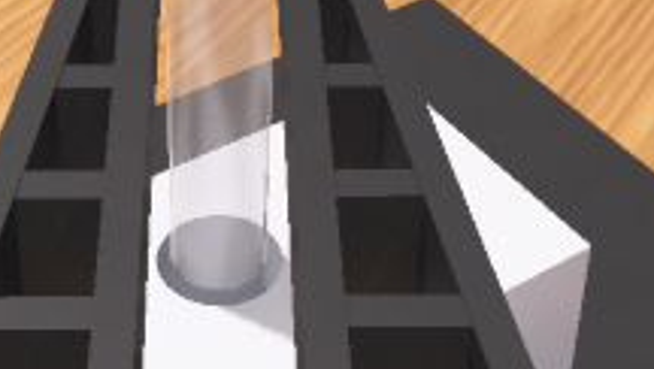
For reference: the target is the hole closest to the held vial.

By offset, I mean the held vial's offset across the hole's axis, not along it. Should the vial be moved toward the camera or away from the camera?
away from the camera
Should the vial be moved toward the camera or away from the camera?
away from the camera
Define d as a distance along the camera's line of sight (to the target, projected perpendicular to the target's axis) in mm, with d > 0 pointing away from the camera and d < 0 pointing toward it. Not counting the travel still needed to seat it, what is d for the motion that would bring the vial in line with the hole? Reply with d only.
1
